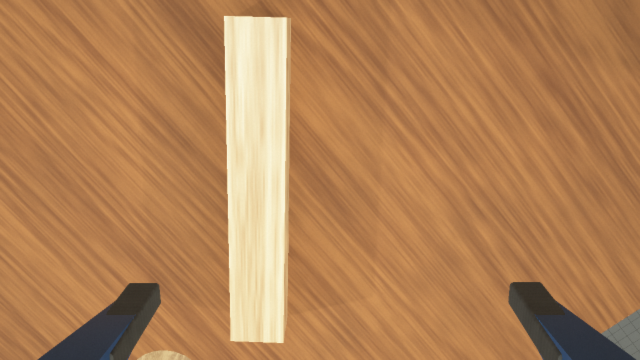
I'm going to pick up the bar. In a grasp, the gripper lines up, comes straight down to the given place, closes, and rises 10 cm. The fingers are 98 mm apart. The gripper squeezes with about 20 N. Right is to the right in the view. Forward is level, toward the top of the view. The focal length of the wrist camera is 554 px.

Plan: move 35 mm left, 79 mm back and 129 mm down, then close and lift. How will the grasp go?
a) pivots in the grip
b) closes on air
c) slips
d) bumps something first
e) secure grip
e
